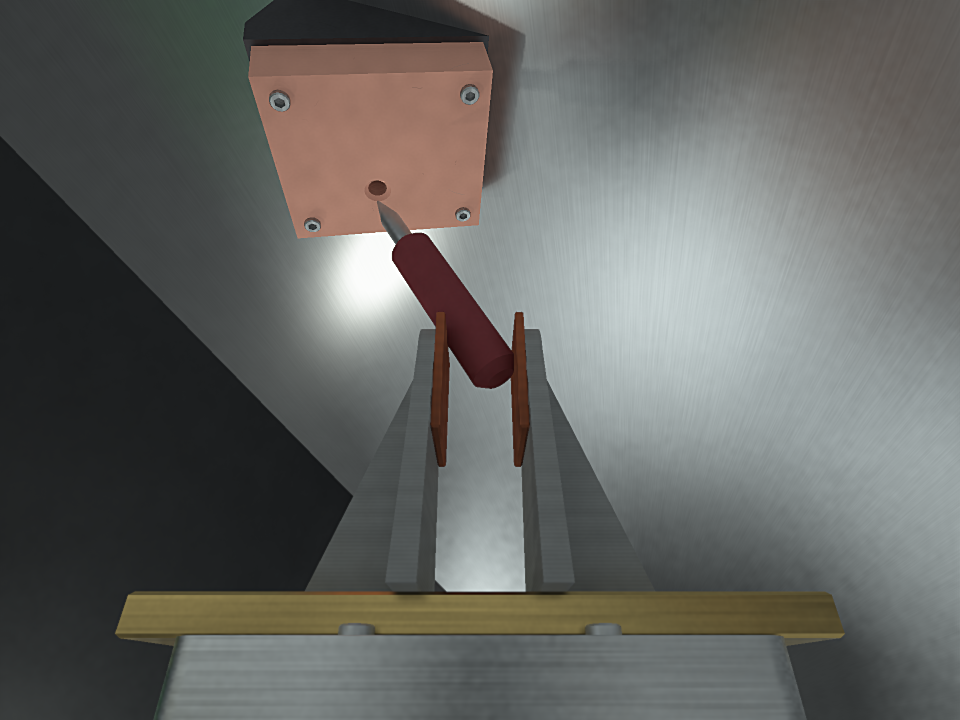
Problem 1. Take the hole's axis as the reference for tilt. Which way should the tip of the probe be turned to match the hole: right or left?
Right

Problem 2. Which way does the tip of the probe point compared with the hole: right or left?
Left

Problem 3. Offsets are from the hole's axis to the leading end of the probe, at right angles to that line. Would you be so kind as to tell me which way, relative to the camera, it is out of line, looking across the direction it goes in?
Toward the camera
